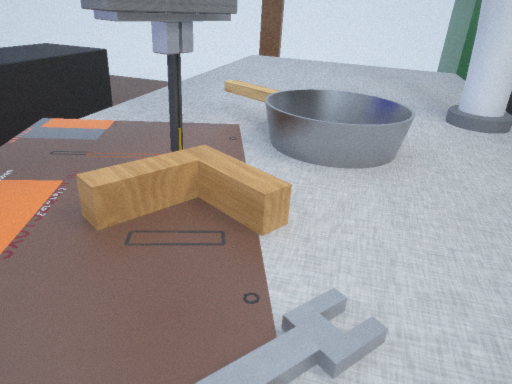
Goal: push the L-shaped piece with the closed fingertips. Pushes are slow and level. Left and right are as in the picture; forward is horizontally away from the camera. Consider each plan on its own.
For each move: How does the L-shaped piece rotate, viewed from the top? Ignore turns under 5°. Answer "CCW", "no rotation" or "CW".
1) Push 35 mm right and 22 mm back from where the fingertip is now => CW
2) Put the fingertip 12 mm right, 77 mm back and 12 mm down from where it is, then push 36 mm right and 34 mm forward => CCW
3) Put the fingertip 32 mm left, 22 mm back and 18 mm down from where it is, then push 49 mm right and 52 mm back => CCW
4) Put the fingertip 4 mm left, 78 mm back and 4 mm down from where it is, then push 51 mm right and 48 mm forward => no rotation
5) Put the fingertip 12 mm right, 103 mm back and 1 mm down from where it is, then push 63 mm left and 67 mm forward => CW
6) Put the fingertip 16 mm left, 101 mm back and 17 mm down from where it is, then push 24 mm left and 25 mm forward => CW
